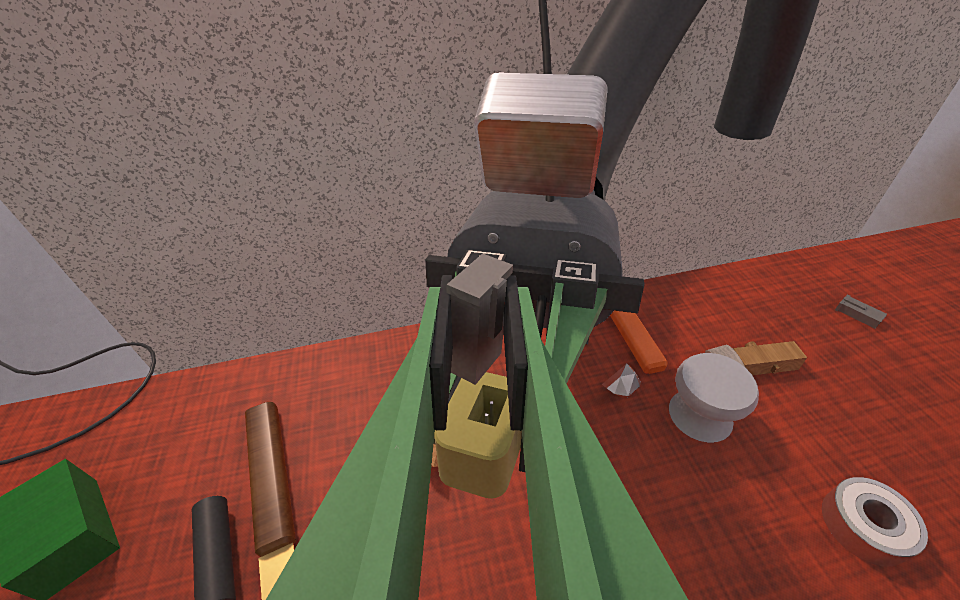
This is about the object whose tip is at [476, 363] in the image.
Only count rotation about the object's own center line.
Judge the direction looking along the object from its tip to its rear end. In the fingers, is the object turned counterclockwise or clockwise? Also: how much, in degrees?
Counterclockwise, 32°
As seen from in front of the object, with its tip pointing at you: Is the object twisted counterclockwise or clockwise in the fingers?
Counterclockwise
